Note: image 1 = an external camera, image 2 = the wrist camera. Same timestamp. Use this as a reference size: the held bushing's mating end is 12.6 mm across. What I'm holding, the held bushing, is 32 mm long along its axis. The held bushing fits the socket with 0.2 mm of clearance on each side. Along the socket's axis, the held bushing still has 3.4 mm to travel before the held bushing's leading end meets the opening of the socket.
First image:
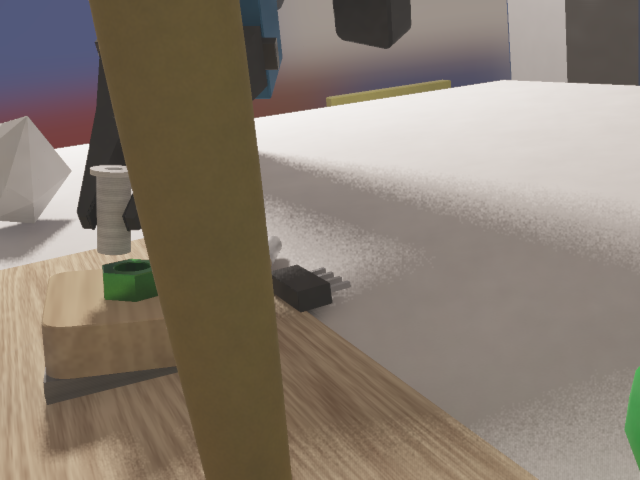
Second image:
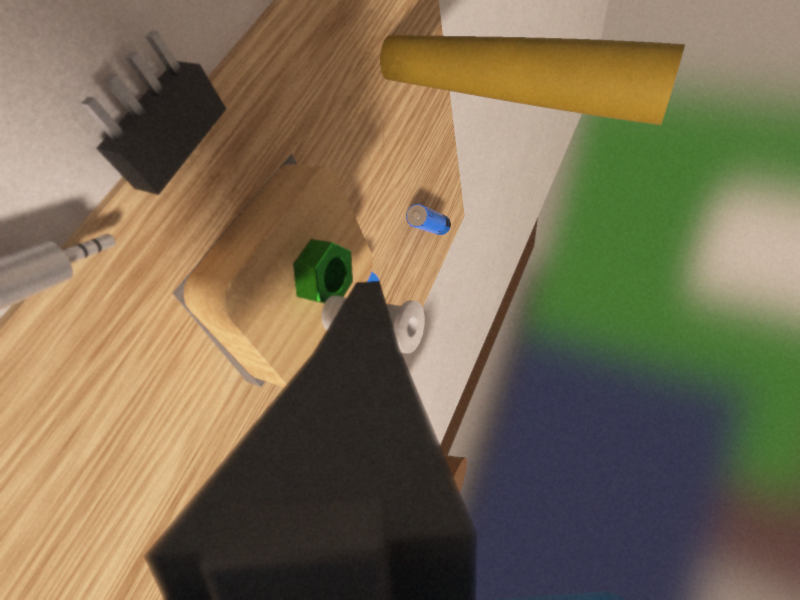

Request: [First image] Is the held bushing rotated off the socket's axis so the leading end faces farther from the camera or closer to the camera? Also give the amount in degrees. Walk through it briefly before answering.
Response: If it were straight, the held bushing would be seen about 76° from end-on
It's seen about 75° from end-on
Its rear end leans 76 - 75 = 1° closer to the camera, so its leading end points farther from the camera
Answer: 1° farther
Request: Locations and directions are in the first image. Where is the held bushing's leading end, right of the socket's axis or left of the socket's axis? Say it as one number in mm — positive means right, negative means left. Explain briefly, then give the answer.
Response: Leading end at [114, 250], socket at [132, 266]
Gap along the axis ≈ 3.4 mm
Pushed straight in, it lands at [114, 259]
Its miss has a component of 17.0 px left
Scale that way ≈ 2.73 px/mm
Offset = 17.0 / 2.73 = 6.2 mm
Answer: -6.2
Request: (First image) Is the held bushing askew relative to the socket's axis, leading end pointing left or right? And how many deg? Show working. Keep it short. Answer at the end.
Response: Leading end at [114, 250]
30 mm back along its center line: [113, 173]
If it were straight, that would be at [109, 173]
The difference has a component of 4.6 px right
At about 2.77 px/mm, that's 4.6 / 2.77 = 1.7 mm
Its rear end leans asin(1.7 / 30) = 3° that way, so its leading end points left
Answer: 3° left
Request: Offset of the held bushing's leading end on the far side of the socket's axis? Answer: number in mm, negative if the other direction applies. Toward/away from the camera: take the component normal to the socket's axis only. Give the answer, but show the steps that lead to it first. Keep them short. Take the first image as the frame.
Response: The first image: leading end at [114, 250], socket at [132, 266]
The second image: leading end at [332, 313], socket at [335, 275]
Let g be the gap along the axis, d the offset away from the first image's camera, and s the offset to the right in the first image
s ≈ -6.2 mm
In the first image it looks 6.4 mm out along the axis: 0.97 g + 0.26 d = 6.4
In the second image it looks 13.4 mm across the axis (down is positive): 0.79 d - 0.61 s = 13.4
Solving: g = 3.3 mm, d = 12.2 mm
Answer: 12.2
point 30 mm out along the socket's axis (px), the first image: [127, 187]
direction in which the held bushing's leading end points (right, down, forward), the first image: [-0.07, 0.97, 0.24]
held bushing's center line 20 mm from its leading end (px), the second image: [380, 321]
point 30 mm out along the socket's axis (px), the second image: [409, 289]
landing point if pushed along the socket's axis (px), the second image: [325, 311]
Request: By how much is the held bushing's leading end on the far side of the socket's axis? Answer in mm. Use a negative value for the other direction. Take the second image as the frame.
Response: -1.8
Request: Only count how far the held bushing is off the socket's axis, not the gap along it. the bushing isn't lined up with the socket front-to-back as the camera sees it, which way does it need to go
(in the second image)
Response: back, away from the camera
